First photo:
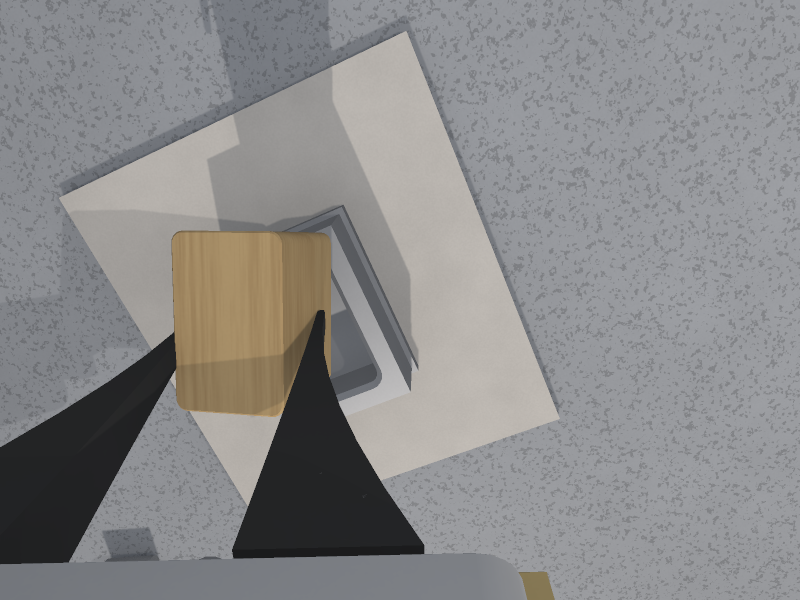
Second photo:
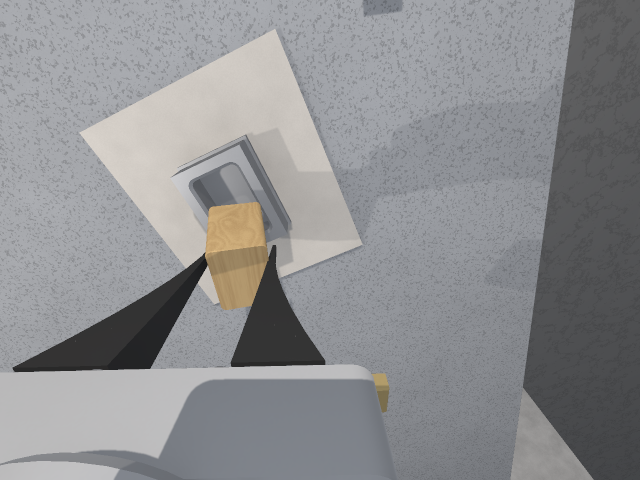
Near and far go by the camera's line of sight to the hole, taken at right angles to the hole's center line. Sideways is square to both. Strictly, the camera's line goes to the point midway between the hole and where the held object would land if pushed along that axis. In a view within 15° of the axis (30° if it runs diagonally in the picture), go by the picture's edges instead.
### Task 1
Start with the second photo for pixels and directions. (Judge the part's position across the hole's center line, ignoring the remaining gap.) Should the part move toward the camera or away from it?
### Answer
toward

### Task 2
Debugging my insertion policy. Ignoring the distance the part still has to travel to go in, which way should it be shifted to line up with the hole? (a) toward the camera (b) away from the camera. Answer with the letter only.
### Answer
a

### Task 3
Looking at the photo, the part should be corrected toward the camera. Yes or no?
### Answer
Yes

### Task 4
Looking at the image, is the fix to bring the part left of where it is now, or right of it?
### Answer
The fix is to bring it left.

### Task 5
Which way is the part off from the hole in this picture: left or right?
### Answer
right

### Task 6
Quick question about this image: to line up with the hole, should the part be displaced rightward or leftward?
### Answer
It should be displaced leftward.

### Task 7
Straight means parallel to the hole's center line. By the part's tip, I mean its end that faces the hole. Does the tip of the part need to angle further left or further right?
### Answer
Further right

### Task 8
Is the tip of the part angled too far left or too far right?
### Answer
Too far left

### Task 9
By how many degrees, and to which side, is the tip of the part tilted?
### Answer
14° to the left

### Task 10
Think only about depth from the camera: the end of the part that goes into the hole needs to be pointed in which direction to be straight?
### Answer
Away from the camera

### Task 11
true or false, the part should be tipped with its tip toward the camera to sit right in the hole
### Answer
false

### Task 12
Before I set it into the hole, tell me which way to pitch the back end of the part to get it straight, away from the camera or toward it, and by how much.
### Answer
Toward the camera by 8°

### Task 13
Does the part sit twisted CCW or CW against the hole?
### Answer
It sits twisted 22° CW.
